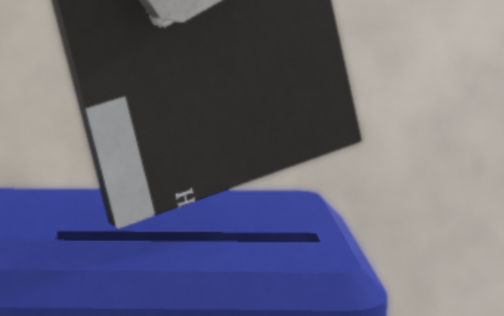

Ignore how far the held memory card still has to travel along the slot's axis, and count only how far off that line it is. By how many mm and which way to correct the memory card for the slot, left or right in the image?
5 mm left

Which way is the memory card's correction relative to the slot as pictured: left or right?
Left

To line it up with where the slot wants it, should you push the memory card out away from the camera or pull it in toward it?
Push out

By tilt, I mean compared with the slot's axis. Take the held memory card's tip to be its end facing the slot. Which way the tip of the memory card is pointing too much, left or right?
It points too much to the right.

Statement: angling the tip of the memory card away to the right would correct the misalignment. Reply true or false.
false

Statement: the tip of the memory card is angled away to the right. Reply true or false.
true
